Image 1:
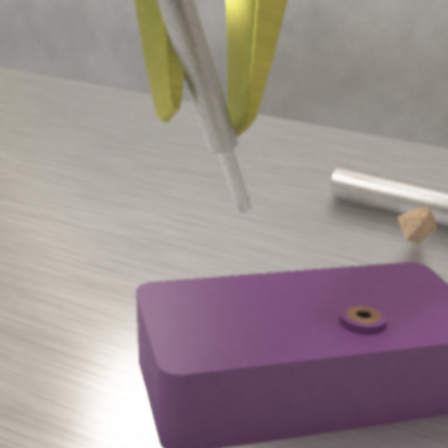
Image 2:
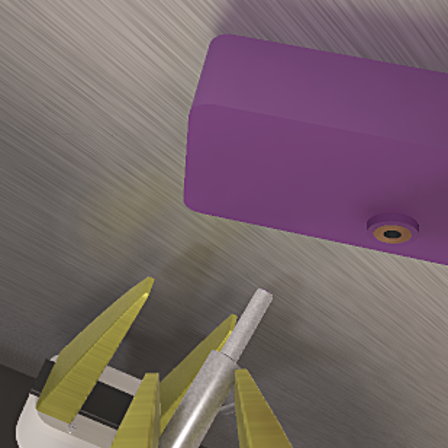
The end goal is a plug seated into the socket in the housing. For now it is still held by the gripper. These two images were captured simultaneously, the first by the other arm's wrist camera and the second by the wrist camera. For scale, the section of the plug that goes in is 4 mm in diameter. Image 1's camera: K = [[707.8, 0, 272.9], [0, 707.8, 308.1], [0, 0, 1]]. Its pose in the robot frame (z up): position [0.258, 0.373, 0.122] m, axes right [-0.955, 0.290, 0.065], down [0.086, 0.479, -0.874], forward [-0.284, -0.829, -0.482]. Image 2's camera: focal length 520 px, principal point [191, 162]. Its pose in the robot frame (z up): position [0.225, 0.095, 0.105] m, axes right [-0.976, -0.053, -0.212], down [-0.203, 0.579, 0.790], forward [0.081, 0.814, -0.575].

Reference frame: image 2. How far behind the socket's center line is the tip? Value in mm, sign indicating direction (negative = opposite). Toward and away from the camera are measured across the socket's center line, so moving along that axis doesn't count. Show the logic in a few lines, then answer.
Image 2: tip at [266, 292], socket at [392, 234]
Image 1: tip at [245, 209], socket at [363, 314]
Let g be the gap along the axis, d the offset away from image 2's camera, and s the offset to the right in image 2
s ≈ -29.4 mm
In image 2 it looks 14.2 mm out along the axis: 0.86 g + 0.5 d + 0.06 s = 14.2
In image 1 it looks 22.1 mm out along the axis: 0.88 g - 0.36 d + 0.31 s = 22.1
Solving: g = 28.5 mm, d = -17.1 mm
So: -17.1
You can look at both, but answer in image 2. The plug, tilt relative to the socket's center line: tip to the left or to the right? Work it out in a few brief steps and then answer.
Tip at [266, 292]
30 mm back along its center line: [196, 412]
If it were straight, that would be at [246, 434]
The difference has a component of 52.2 px to the left
At about 4.98 px/mm, that's 52.2 / 4.98 = 10.5 mm
Its tail end leans asin(10.5 / 30) = 20° that way, so its tip points to the right
So: right
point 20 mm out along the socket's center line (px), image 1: [373, 248]
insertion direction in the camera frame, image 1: [-0.07, 0.87, 0.48]
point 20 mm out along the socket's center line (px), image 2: [393, 304]
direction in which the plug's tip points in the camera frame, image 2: [0.54, -0.70, 0.47]
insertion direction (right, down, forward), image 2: [0.21, -0.79, 0.58]
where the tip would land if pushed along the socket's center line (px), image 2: [280, 190]
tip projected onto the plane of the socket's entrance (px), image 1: [240, 307]
